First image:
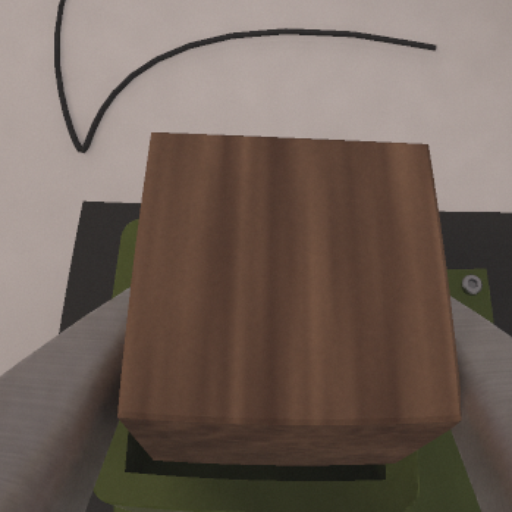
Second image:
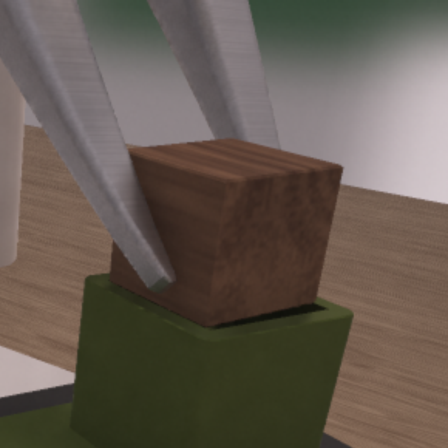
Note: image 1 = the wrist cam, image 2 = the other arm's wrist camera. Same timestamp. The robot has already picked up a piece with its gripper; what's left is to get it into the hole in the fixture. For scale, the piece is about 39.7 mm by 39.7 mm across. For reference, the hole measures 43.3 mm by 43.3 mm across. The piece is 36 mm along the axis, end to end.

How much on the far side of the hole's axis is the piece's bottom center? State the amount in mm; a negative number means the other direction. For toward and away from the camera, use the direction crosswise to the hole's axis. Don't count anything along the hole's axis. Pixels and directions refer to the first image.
0.6
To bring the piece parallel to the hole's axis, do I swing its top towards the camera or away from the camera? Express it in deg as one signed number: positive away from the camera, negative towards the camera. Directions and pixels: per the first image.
0
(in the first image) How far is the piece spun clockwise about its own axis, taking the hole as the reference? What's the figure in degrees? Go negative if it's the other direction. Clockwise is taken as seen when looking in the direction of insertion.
-1
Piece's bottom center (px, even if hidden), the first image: (275, 353)
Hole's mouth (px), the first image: (258, 357)
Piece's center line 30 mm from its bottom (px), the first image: (289, 284)
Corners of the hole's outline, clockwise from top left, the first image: (149, 243), (375, 250), (385, 479), (124, 472)
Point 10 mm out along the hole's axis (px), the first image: (258, 339)
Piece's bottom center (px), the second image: (210, 292)
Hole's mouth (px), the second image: (216, 294)
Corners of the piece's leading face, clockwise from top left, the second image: (112, 282), (214, 263), (311, 303), (205, 328)
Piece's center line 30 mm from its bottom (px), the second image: (226, 181)
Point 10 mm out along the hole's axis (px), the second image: (222, 258)
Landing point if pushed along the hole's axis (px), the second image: (209, 296)
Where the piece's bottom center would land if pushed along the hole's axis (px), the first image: (275, 354)
